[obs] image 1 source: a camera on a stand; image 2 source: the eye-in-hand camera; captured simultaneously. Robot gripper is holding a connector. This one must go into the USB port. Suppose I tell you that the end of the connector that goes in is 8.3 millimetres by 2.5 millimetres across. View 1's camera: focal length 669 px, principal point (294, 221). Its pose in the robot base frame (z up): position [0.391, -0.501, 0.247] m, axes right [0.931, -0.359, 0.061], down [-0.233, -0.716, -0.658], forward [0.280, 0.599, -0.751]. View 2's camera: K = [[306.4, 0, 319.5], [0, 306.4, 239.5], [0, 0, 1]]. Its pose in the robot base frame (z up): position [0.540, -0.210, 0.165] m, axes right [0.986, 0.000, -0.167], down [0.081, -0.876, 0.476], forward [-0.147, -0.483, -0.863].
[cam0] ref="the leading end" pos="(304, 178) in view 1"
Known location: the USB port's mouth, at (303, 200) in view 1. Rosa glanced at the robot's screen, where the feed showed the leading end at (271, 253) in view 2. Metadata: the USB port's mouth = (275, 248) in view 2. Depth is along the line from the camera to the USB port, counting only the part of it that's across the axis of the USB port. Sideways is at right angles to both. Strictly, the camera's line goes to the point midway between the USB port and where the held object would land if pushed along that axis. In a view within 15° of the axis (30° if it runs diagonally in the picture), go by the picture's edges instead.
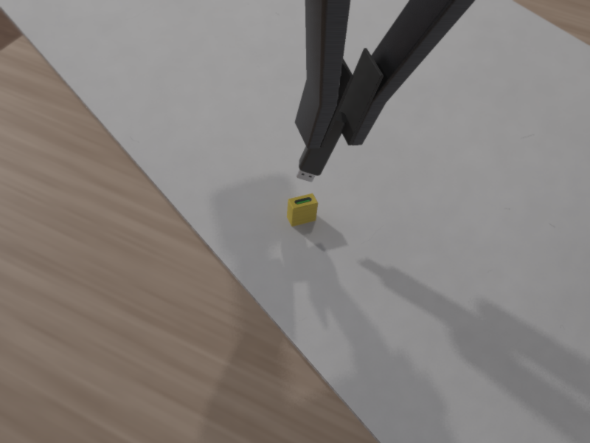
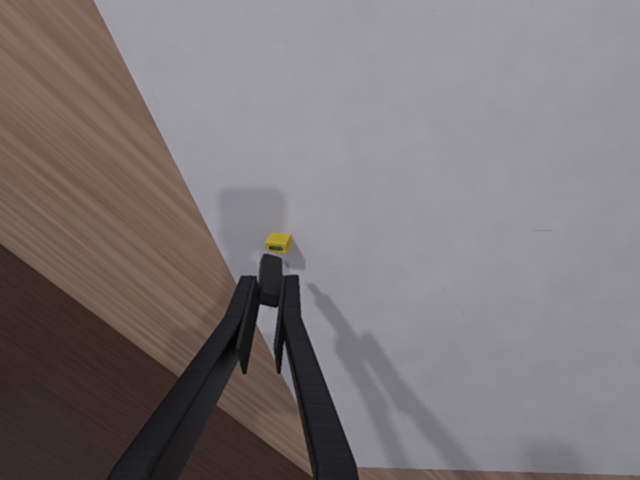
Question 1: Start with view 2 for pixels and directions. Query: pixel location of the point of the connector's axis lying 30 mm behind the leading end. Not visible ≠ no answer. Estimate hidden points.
(270, 288)
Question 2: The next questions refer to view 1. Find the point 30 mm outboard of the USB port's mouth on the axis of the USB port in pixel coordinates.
(307, 154)
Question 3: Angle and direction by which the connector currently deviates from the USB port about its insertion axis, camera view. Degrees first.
24.0° clockwise
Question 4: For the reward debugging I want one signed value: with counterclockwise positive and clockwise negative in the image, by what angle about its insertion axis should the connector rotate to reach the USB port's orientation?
24.0°
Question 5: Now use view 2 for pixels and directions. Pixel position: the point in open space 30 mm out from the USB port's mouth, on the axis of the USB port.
(258, 277)
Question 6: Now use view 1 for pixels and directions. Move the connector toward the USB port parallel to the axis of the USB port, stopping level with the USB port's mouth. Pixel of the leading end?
(302, 195)
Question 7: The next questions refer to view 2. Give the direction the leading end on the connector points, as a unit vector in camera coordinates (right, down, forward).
[-0.12, -0.51, 0.85]
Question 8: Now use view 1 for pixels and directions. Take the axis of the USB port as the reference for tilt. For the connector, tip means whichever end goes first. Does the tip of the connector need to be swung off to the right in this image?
Yes.
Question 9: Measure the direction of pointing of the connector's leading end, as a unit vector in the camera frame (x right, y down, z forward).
[-0.34, 0.67, 0.66]
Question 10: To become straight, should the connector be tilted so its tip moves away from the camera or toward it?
It should be tilted so its tip moves away from the camera.
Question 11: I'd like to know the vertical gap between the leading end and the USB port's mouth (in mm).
11 mm
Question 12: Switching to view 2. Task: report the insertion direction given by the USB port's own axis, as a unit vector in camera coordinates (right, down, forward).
[0.17, -0.48, 0.86]
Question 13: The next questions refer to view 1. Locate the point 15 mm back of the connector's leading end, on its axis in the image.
(315, 155)
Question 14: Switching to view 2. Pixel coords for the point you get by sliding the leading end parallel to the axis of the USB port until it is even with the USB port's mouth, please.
(277, 243)
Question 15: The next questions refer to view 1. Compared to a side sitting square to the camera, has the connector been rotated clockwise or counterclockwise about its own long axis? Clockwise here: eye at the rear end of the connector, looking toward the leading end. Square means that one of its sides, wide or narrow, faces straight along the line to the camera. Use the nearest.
Counterclockwise
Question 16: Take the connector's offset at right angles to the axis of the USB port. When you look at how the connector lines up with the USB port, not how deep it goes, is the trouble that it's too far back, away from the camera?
Yes
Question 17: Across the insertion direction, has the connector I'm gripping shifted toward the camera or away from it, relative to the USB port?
It has shifted away from the camera.
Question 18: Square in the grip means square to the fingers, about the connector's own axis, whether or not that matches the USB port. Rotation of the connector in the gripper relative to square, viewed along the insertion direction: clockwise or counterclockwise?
Clockwise
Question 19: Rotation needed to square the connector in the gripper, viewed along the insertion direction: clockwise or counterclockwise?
Counterclockwise
